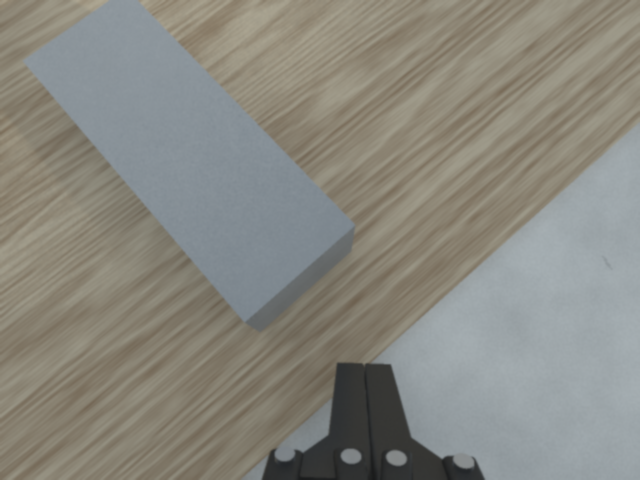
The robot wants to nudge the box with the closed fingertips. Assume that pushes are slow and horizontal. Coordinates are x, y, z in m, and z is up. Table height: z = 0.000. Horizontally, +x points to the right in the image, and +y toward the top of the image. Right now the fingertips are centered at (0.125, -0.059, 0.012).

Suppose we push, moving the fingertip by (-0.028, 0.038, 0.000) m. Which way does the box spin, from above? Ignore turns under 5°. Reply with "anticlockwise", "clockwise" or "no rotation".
no rotation

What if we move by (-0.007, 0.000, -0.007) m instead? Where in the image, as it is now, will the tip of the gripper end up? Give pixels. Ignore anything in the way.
(340, 392)

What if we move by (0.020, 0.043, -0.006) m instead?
(414, 264)

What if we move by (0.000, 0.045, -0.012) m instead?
(357, 262)

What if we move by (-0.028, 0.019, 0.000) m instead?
(274, 332)
